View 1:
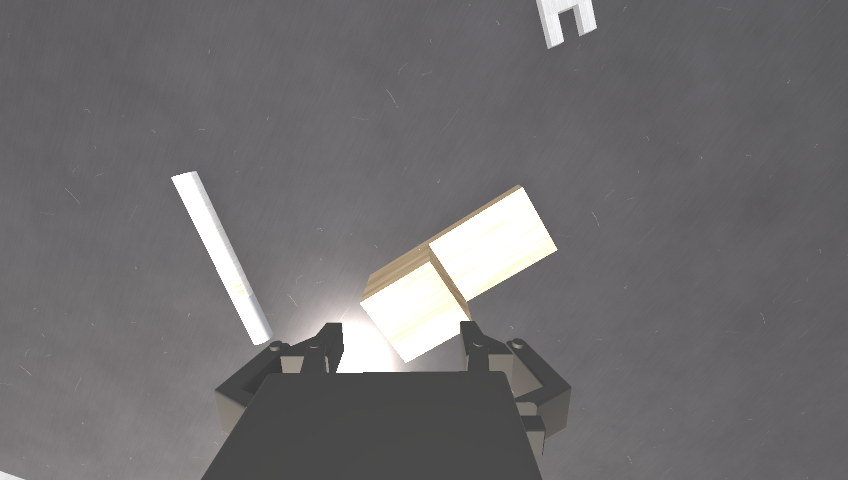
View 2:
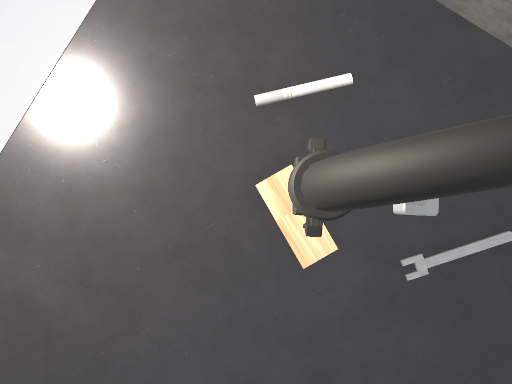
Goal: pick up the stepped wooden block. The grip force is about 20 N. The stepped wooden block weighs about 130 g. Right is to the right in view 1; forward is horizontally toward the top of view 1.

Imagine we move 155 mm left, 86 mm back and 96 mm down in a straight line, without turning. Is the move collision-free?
Yes.
